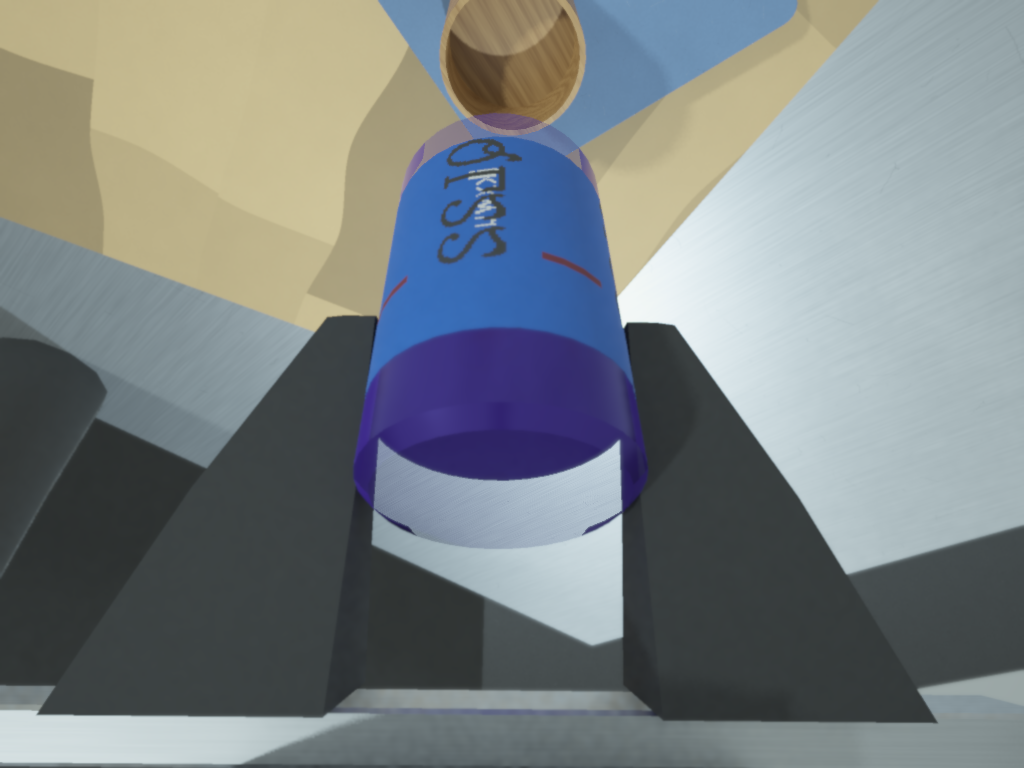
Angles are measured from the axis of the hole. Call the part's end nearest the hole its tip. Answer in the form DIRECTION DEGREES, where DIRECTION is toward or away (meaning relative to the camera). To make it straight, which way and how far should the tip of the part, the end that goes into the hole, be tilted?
away 6

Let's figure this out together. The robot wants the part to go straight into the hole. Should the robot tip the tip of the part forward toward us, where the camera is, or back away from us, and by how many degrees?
Back away from us, 6 degrees.

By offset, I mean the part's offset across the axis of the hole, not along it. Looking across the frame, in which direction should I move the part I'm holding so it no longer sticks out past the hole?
To the right.
